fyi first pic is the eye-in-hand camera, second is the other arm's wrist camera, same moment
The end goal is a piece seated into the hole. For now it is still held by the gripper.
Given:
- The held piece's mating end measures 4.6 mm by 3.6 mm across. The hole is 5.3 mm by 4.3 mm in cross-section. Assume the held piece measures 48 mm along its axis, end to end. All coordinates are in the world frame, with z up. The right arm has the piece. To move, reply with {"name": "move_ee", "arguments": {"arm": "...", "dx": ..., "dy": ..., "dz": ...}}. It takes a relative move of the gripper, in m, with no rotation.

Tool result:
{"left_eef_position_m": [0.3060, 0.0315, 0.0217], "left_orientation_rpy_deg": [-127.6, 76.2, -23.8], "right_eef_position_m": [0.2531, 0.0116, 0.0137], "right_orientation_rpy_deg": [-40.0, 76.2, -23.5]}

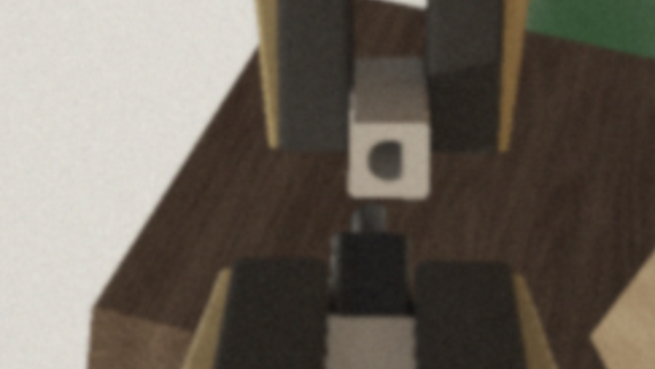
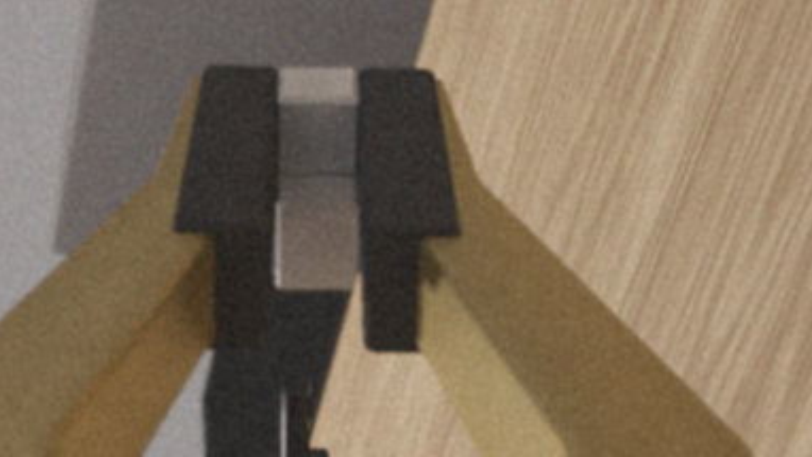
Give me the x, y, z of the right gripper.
[0.2531, 0.0116, 0.0137]
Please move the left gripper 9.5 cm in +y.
{"name": "move_ee", "arguments": {"arm": "left", "dx": 0.0000, "dy": 0.0950, "dz": 0.0000}}
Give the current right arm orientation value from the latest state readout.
[-40.0, 76.2, -23.5]
